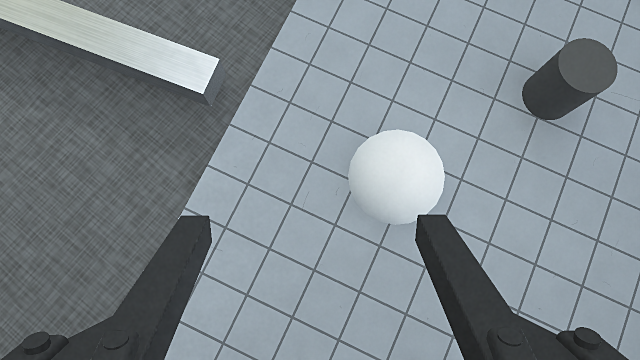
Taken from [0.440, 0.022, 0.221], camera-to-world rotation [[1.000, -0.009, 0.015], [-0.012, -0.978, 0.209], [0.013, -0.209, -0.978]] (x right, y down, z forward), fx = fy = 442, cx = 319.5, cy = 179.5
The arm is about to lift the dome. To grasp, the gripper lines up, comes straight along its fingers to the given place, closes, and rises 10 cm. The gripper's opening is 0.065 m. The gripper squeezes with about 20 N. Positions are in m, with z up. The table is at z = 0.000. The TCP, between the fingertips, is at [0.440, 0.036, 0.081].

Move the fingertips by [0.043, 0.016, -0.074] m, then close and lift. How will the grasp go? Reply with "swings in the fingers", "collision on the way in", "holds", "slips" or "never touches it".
slips

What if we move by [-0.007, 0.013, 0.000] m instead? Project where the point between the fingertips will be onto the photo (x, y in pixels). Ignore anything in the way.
[291, 187]

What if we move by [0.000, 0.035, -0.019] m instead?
[313, 140]
